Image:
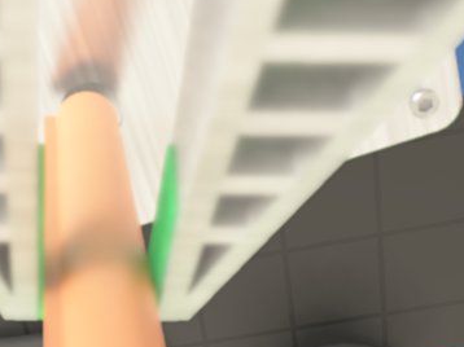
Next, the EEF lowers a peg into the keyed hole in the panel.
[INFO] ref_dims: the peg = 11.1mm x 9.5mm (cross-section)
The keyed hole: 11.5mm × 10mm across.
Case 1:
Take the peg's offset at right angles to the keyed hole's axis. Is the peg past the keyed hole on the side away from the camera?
No

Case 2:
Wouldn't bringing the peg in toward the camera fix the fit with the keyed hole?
No

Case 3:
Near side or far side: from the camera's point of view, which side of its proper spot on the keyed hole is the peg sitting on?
Near side

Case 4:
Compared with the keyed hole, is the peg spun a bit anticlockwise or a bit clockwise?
clockwise

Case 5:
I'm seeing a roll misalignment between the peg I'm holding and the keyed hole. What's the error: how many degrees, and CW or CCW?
22° CW

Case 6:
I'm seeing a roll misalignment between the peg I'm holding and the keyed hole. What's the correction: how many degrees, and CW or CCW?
22° CCW

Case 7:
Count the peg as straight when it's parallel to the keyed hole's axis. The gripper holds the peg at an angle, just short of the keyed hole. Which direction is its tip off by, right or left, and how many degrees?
Left, 4 degrees

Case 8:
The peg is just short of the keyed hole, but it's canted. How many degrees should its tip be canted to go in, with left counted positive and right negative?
-4°

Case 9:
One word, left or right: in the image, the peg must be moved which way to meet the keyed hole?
right

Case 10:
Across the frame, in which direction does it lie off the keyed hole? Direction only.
left

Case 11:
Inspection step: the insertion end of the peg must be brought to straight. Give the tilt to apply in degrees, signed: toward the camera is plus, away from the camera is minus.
6°

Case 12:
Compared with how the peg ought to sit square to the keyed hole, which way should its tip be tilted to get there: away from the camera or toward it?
Toward it

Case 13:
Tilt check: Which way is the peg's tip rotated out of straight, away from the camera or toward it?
The tip is rotated 6° away from the camera.
